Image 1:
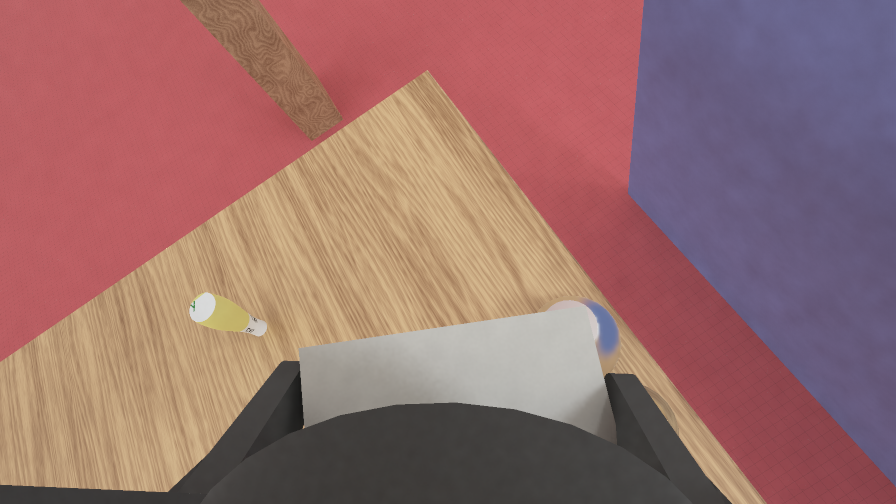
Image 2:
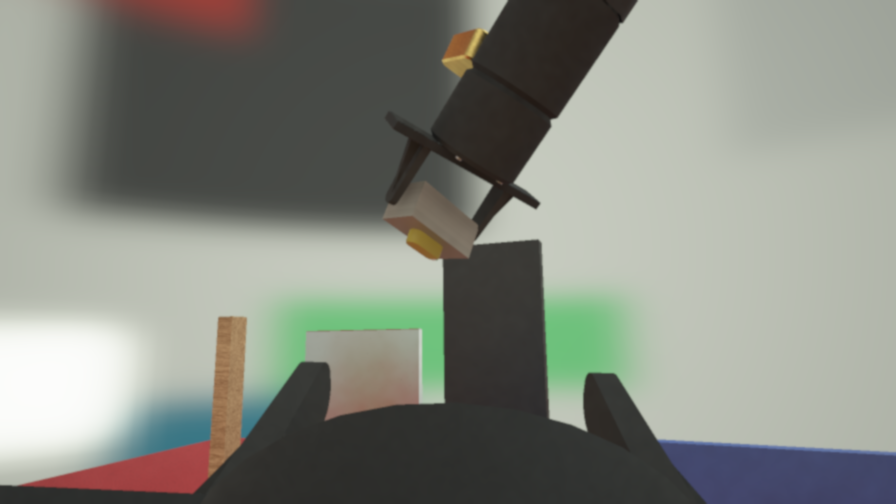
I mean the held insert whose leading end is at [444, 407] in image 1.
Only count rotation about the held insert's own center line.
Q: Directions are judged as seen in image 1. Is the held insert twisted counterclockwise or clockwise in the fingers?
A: Counterclockwise
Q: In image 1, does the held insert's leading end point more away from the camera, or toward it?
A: Away
